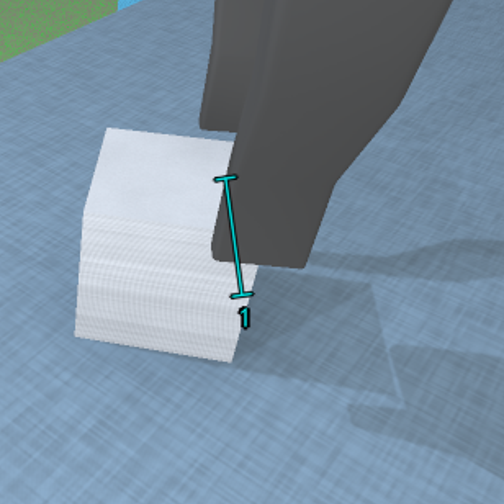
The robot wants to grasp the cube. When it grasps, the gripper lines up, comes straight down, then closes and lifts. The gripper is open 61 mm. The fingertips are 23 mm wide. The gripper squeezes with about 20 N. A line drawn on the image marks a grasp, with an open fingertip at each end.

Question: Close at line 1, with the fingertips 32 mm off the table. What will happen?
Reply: It's held firmly, and lifts cleanly.
